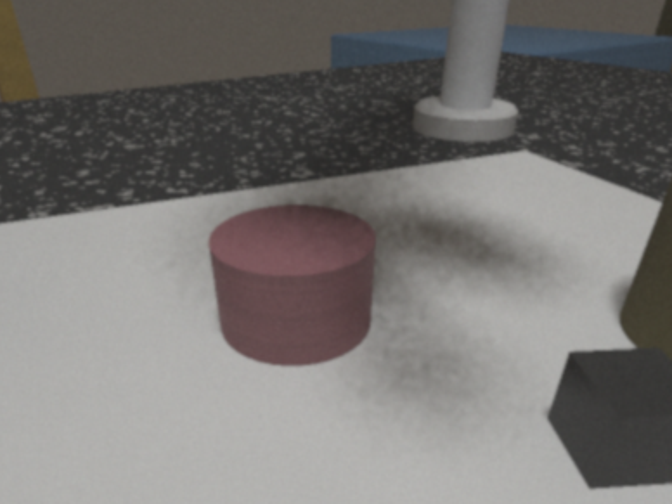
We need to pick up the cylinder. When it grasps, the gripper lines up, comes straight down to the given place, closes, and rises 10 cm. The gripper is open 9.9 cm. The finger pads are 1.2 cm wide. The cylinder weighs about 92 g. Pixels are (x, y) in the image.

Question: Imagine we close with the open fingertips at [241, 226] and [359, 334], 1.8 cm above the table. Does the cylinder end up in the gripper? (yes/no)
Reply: yes
